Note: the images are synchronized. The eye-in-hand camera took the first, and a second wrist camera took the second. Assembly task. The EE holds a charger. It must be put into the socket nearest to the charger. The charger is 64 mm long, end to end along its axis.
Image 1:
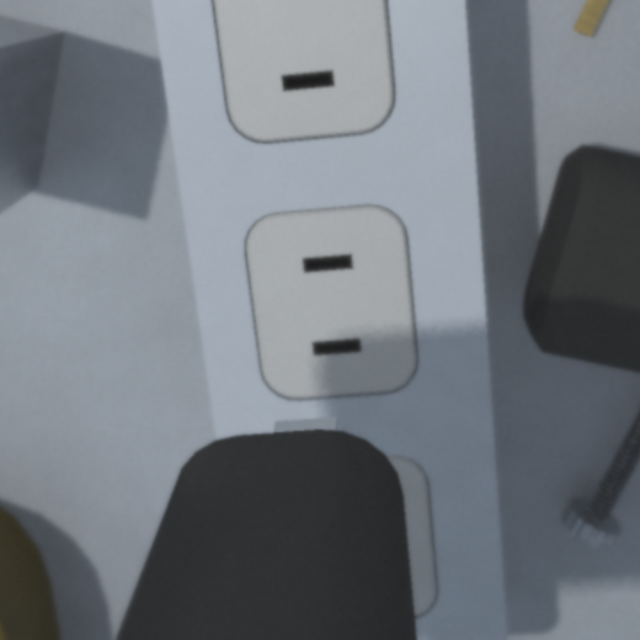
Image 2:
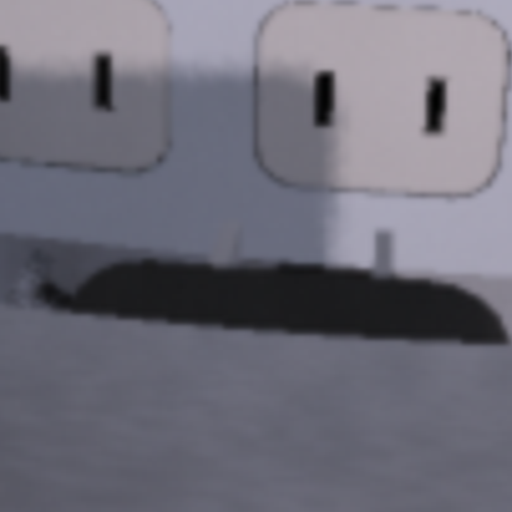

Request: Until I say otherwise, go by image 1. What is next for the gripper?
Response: Move the charger 4.6 mm toward the camera. Then guide it straight in.
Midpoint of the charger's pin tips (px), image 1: (313, 479)
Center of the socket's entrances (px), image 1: (332, 305)
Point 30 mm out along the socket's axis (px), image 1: (322, 401)
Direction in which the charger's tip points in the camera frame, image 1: [0.05, -0.24, 0.97]
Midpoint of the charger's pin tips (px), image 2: (307, 256)
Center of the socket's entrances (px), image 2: (379, 102)
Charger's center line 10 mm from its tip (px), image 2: (296, 318)
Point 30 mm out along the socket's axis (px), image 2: (365, 222)
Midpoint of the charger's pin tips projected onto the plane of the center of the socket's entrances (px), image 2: (340, 92)
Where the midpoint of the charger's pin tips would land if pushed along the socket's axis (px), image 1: (329, 335)
